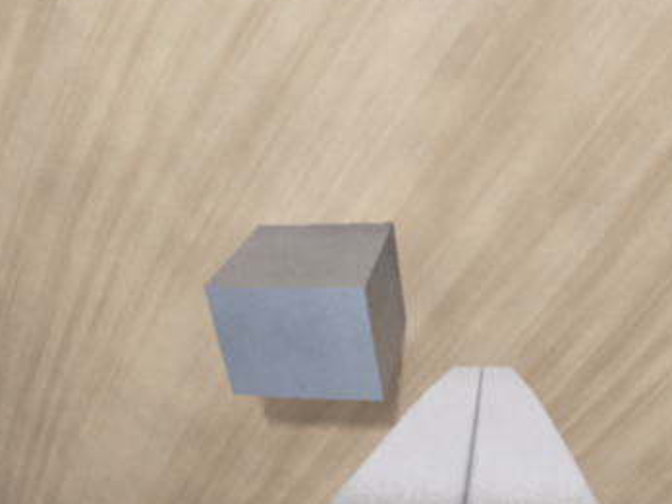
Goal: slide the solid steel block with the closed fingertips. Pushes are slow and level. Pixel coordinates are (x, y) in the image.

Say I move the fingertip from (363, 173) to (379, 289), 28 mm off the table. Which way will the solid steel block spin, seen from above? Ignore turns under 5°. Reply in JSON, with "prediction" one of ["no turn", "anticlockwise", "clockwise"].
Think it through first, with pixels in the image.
In the image, it goes mostly down.
The center of mass is at (314, 307). Projected to the push's height, it's at (310, 313).
The push's line passes right of the center of mass.
Pushing down, right of the center of mass, turns it clockwise.
Answer: {"prediction": "clockwise"}
